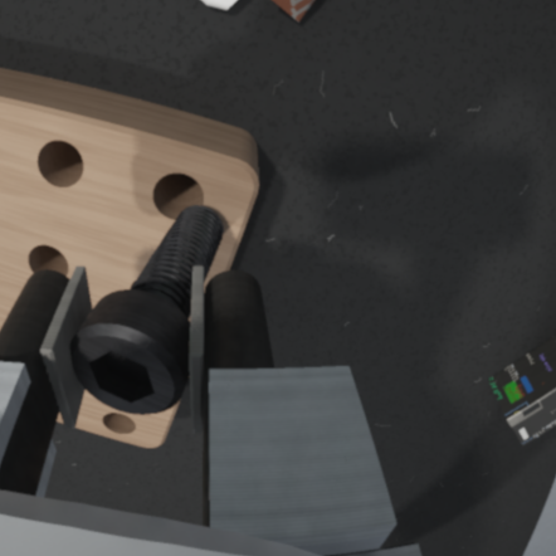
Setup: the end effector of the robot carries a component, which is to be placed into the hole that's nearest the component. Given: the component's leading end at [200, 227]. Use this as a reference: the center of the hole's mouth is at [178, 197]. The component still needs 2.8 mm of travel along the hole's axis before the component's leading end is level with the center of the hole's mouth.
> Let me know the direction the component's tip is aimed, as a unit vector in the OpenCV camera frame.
[0.22, -0.49, 0.84]

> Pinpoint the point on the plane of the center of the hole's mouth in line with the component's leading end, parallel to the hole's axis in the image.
[201, 223]

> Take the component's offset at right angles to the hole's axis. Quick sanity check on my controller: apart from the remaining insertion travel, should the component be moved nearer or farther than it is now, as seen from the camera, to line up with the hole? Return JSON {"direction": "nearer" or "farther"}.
{"direction": "nearer"}
